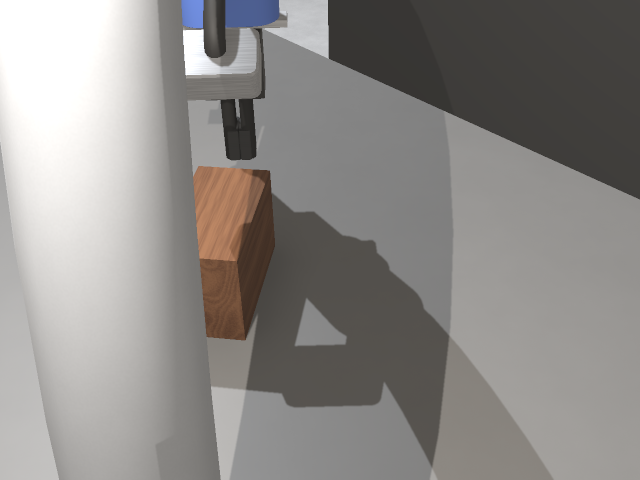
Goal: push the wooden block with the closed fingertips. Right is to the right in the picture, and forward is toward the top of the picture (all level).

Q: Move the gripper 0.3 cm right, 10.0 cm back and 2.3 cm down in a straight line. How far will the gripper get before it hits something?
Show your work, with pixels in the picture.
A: Path of the gripper's tip: [241, 152] to [237, 246]
Height above the table: 3.5 cm to 1.2 cm
After 6.6 cm, a finger hits the wooden block at [206, 166].
Answer: About 6.6 cm
